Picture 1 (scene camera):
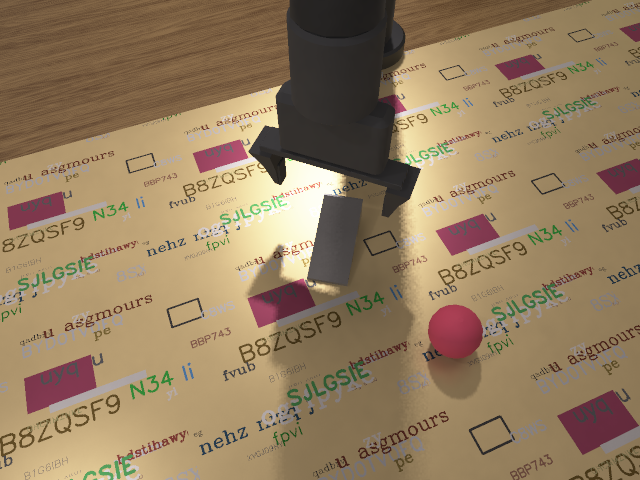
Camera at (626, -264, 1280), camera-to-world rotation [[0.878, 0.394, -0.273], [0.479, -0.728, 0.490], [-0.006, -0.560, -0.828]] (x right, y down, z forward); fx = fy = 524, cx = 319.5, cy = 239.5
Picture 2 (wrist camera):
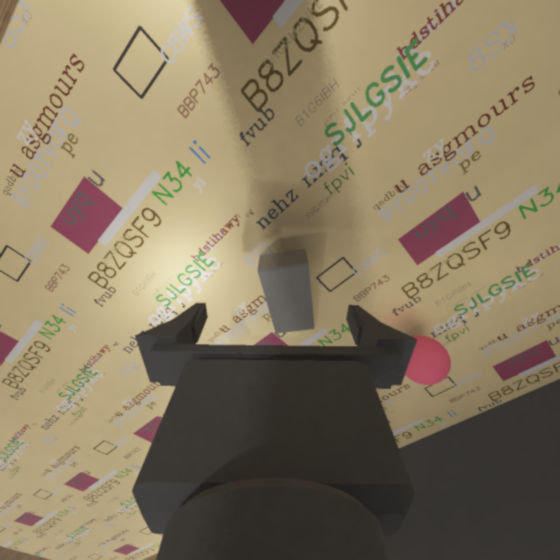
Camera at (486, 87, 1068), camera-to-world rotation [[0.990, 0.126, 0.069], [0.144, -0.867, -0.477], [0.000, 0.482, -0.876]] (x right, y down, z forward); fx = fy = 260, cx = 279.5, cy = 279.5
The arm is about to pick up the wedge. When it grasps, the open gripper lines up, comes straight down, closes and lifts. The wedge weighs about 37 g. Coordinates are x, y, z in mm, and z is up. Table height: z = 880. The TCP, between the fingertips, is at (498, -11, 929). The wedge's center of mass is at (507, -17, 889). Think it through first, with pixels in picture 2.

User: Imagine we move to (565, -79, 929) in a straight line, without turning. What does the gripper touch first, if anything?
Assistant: Path of the gripper's tip: (277, 310) to (349, 390)
Height above the table: 49 mm to 49 mm
Nothing is in the way.
Answer: Nothing
